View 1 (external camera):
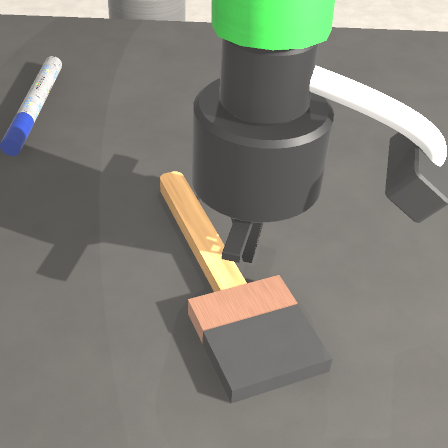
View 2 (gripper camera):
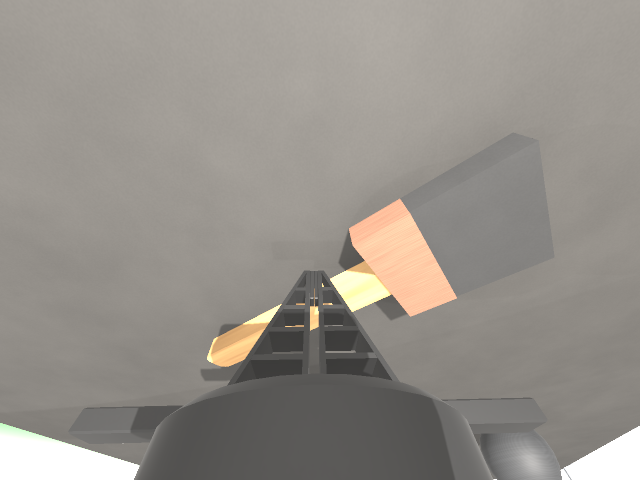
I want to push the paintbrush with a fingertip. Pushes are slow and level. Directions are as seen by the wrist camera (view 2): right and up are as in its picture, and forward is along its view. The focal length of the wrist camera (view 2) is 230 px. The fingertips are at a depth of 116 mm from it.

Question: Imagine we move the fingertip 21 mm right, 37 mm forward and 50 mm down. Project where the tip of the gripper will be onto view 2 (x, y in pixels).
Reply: (347, 341)

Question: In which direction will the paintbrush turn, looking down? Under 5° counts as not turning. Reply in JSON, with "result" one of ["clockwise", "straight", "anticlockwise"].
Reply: {"result": "anticlockwise"}

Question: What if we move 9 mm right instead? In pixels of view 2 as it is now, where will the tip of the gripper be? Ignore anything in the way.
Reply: (331, 274)
